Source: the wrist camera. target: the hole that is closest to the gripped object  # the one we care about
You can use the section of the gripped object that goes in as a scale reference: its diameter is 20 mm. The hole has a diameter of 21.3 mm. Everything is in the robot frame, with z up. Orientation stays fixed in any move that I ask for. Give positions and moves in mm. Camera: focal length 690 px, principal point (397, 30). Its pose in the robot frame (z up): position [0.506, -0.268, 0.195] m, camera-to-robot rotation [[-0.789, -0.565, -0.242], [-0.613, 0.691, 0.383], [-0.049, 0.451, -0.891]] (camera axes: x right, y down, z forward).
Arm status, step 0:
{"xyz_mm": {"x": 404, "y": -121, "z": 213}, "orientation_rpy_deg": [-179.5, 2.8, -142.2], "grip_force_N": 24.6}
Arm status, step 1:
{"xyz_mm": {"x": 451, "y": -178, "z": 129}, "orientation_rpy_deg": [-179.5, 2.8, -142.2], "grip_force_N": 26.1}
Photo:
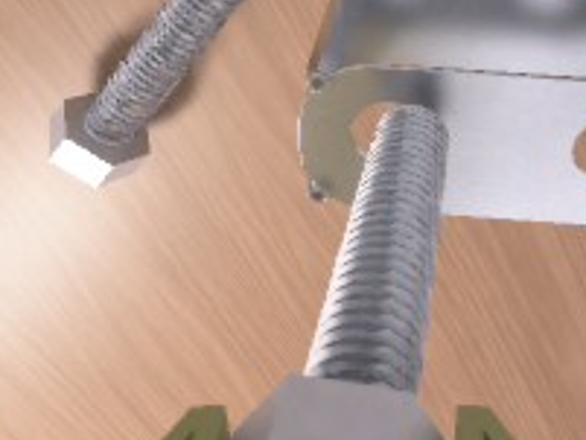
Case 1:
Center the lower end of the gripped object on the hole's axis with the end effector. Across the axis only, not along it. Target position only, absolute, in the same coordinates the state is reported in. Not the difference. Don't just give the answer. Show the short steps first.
Now at {"x": 451, "y": -178, "z": 129}
Move by {"x": 2, "y": 8, "z": 0}
x: 451 + 2 = 453
y: -178 + 8 = -170
z: 129 + 0 = 129
=> {"x": 453, "y": -170, "z": 129}
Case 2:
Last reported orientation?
[-179.5, 2.8, -142.2]
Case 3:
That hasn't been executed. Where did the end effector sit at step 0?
{"x": 404, "y": -121, "z": 213}
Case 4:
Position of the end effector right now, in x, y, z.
{"x": 451, "y": -178, "z": 129}
